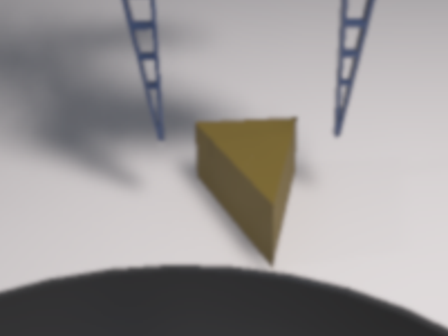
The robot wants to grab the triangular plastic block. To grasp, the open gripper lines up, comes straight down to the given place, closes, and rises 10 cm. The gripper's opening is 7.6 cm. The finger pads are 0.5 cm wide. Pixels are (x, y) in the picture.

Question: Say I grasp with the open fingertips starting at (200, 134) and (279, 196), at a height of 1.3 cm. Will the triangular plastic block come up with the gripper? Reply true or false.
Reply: false
